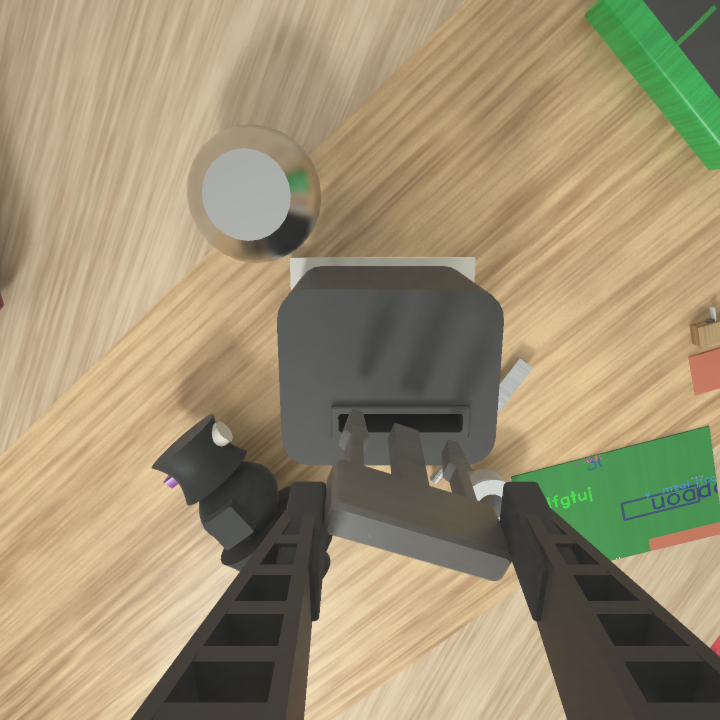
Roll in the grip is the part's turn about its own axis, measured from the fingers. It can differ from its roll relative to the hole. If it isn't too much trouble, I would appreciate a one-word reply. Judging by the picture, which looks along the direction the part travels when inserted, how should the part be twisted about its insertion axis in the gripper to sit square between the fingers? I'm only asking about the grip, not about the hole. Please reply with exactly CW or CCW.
CCW
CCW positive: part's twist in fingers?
-20°
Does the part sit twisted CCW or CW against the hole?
It sits twisted 20° CW.
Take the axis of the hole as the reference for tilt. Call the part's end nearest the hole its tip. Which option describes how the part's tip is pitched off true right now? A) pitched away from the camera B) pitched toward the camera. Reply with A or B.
B
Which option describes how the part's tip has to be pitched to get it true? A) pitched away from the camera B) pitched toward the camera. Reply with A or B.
A
